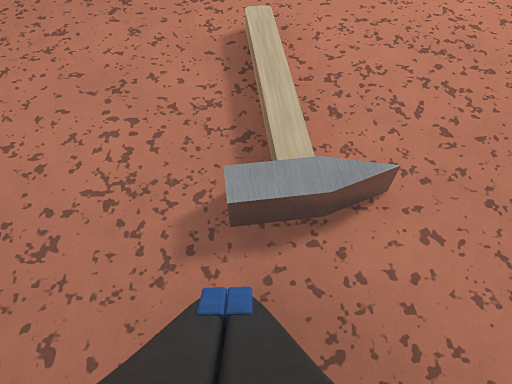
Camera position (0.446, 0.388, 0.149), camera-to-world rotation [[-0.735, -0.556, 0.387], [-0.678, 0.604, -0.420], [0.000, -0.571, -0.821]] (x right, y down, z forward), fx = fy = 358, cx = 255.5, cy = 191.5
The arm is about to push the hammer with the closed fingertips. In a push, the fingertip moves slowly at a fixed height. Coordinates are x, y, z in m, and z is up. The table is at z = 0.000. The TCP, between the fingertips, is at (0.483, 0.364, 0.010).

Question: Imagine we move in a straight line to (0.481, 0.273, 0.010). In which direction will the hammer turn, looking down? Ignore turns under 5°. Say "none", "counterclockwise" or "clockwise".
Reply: counterclockwise
